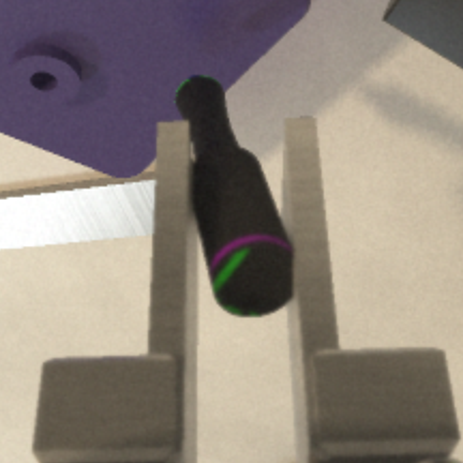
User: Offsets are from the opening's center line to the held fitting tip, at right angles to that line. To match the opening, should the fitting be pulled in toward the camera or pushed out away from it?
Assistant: Pushed out
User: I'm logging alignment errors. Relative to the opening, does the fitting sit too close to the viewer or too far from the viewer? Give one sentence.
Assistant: It sits too close to the viewer.
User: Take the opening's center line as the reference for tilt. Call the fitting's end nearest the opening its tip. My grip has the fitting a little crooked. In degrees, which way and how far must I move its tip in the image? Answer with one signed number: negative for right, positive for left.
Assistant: -6°
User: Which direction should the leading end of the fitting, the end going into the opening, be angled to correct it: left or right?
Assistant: right
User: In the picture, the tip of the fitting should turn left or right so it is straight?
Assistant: right
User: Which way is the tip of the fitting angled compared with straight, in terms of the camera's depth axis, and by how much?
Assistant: Away from the camera, 20°
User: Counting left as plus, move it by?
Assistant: 26 mm
